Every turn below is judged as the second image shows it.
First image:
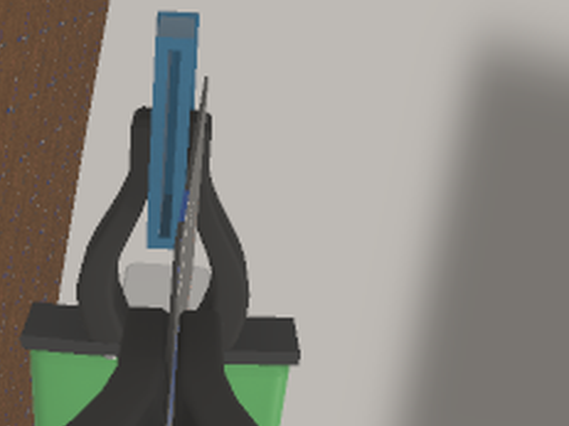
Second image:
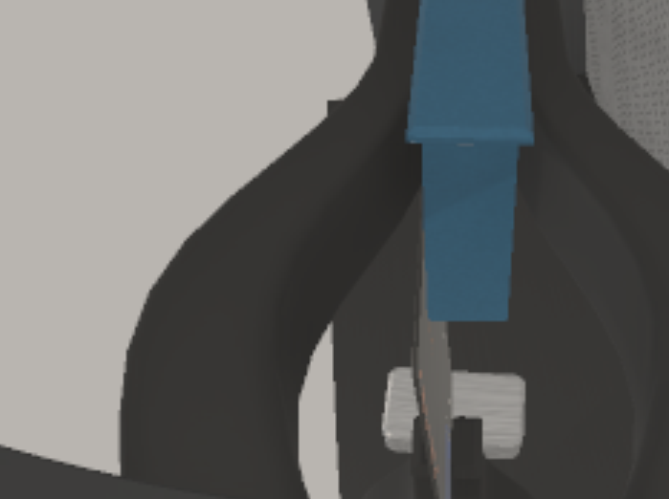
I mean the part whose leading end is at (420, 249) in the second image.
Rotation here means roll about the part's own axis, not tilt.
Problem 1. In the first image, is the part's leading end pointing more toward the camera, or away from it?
away
